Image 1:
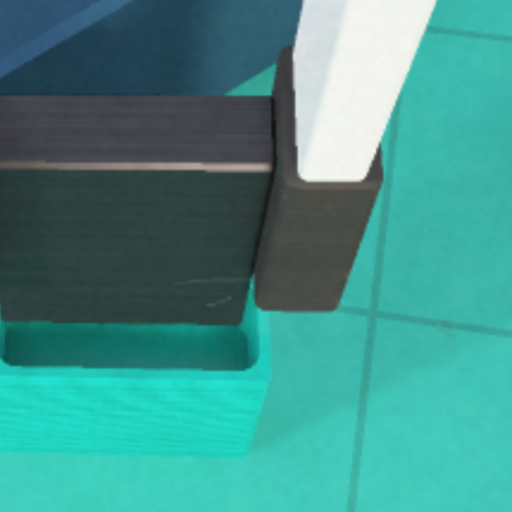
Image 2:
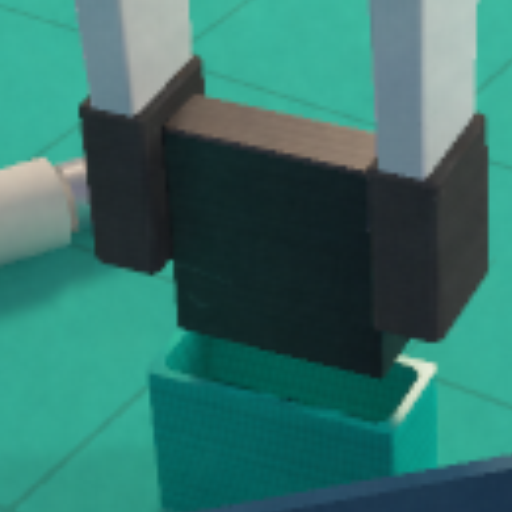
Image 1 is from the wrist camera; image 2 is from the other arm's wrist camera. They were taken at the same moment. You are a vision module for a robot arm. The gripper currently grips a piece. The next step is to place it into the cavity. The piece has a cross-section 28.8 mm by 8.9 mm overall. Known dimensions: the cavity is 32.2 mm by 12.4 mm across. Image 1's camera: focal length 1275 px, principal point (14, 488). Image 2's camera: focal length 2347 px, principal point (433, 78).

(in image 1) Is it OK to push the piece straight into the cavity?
Yes. It's lined up and straight, so push it straight in.
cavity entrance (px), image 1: (127, 324)
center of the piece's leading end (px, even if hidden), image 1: (120, 292)
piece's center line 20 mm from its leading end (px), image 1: (125, 193)
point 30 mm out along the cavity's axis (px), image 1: (136, 177)
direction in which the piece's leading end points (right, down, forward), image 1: [0.05, 0.38, 0.92]
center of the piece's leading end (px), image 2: (293, 336)
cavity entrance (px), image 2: (291, 367)
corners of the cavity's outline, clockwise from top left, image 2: (201, 313), (424, 368), (386, 426), (157, 367)
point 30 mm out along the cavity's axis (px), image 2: (279, 173)
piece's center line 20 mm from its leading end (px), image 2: (285, 205)
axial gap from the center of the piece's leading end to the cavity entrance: 6 mm
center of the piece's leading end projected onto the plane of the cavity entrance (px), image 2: (295, 373)
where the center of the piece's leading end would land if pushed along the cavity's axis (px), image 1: (119, 318)
